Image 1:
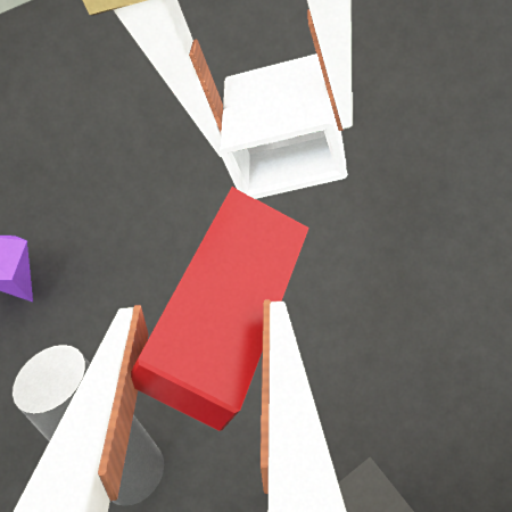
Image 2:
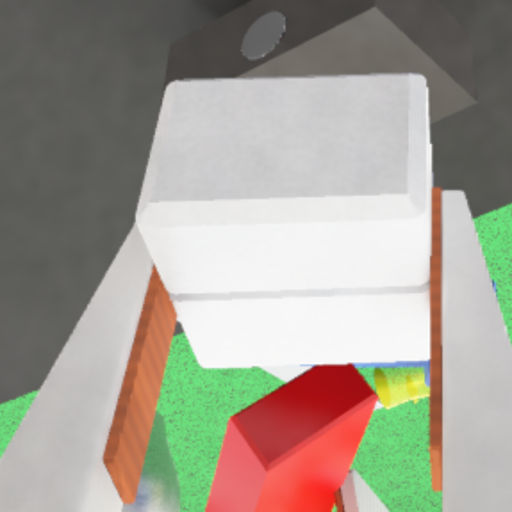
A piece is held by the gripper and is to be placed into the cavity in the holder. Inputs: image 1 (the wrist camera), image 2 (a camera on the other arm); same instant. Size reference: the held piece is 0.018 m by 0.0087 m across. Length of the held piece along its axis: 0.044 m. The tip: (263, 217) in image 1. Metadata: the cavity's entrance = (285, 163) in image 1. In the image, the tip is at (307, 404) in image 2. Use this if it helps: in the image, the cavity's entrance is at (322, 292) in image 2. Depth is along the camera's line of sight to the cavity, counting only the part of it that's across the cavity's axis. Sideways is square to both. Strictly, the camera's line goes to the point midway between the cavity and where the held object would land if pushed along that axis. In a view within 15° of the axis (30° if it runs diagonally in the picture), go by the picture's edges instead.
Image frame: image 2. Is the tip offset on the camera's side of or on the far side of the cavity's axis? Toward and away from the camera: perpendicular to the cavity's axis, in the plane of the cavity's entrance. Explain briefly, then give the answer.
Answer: Image 2: tip at (307, 404), cavity at (322, 292)
Image 1: tip at (263, 217), cavity at (285, 163)
Let g be the gap along the axis, d the offset away from image 2's camera, and s the offset to the right in image 2
s ≈ -5.3 mm
In image 2 it looks 13.3 mm out along the axis: 0.49 g - 0.87 d - 0.04 s = 13.3
In image 1 it looks 11.2 mm out along the axis: 0.66 g + 0.75 d + 0.05 s = 11.2
Solving: g = 21.0 mm, d = -3.2 mm
=> Camera's side
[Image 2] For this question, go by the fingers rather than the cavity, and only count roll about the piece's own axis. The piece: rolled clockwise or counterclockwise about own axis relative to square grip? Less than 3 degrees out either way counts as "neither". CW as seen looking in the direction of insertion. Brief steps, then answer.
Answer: Across its tip, its midline runs from (291, 382) to (324, 427)
Square in the fingers, that would run from (303, 378) to (311, 431)
So it's rolled about 27° clockwise
=> Clockwise
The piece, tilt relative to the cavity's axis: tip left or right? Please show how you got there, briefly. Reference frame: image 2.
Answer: Tip at (307, 404)
20 mm back along its center line: (282, 479)
If it were straight, that would be at (324, 461)
The difference has a component of 45.1 px left
At about 7.27 px/mm, that's 45.1 / 7.27 = 6.2 mm
Its back end leans asin(6.2 / 20) = 18° that way, so its tip points right
=> Right
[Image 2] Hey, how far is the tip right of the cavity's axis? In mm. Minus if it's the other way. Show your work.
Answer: Tip at (307, 404), cavity at (322, 292)
Gap along the axis ≈ 21.1 mm
Pushed straight in, it lands at (285, 330)
Its miss has a component of 46.1 px left
Scale that way ≈ 8.71 px/mm
Offset = 46.1 / 8.71 = 5.3 mm
=> -5.3
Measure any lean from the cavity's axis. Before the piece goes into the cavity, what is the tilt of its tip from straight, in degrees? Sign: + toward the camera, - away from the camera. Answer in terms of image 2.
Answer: -2°
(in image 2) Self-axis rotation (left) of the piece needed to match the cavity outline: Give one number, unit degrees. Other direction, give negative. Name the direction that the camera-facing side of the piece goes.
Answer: 40
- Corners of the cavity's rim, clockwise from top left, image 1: (231, 154), (324, 132), (336, 172), (249, 192)
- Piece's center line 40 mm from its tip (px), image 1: (189, 377)
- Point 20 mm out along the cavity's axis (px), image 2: (339, 365)
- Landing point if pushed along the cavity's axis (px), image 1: (263, 153)
